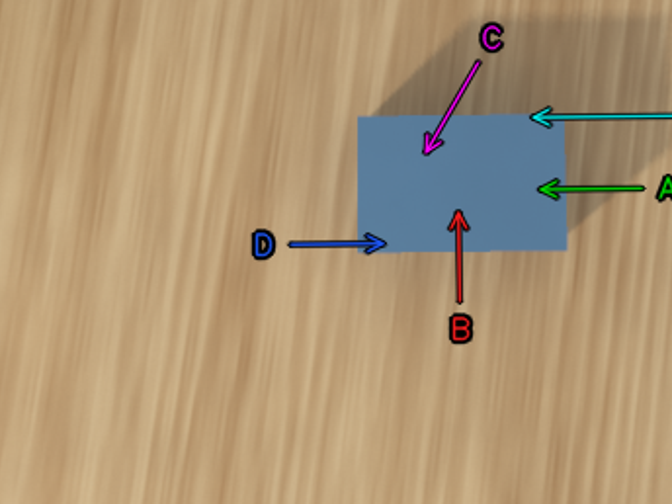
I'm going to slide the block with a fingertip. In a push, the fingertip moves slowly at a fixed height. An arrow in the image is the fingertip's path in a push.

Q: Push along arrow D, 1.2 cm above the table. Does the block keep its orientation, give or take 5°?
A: No.
